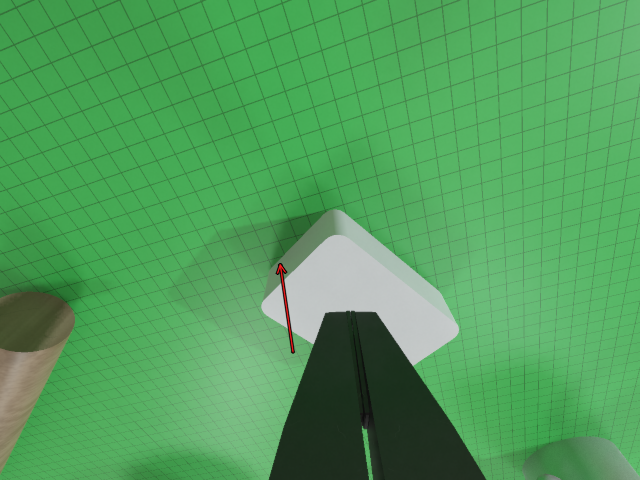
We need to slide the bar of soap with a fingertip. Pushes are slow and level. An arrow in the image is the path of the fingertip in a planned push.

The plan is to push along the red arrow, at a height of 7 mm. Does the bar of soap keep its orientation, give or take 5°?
No
